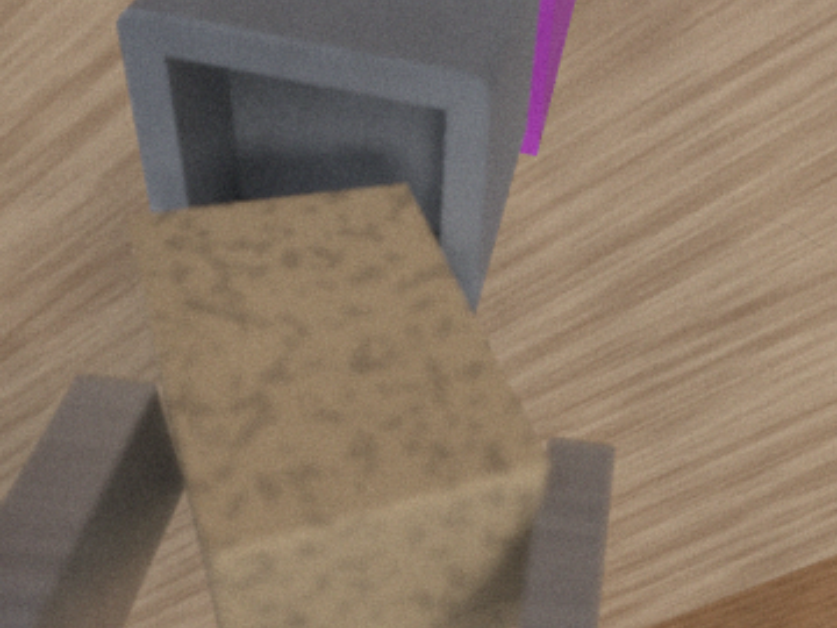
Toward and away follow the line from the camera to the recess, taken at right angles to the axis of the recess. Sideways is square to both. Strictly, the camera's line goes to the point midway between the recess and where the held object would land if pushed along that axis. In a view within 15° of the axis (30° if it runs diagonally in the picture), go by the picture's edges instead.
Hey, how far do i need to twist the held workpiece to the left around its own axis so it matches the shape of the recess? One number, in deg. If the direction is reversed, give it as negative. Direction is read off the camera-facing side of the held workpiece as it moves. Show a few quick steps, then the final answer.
Across its tip, its midline runs from (152, 312) to (398, 273)
Matched to the recess, that would run from (152, 312) to (398, 273)
So it's rolled about 0°
So: 0

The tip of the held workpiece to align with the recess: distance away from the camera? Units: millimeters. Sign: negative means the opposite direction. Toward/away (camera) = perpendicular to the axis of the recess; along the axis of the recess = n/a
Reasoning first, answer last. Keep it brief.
Tip at (282, 291), recess at (314, 193)
Gap along the axis ≈ 10.1 mm
Pushed straight in, it lands at (319, 219)
Its miss has a component of 21.4 px further from the camera
Scale that way ≈ 8.75 px/mm
Offset = 21.4 / 8.75 = 2.4 mm
So: -2.4

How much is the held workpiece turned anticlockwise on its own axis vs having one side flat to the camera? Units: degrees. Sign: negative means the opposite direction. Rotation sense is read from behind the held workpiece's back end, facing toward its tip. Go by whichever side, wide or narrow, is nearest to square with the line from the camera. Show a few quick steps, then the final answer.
Across its tip, its midline runs from (152, 312) to (398, 273)
Square to the camera, that would run from (157, 327) to (396, 259)
So it's rolled about 10° clockwise
So: -10

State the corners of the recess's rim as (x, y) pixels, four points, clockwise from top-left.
(164, 55), (446, 109), (437, 306), (197, 268)

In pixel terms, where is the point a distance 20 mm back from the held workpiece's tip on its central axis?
(349, 476)

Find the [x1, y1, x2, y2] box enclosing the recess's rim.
[164, 55, 446, 306]

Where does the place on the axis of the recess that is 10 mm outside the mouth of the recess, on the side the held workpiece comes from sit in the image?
(277, 264)

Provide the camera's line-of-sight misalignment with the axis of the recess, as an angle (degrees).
39

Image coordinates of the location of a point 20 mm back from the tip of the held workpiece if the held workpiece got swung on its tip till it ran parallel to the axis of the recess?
(185, 483)
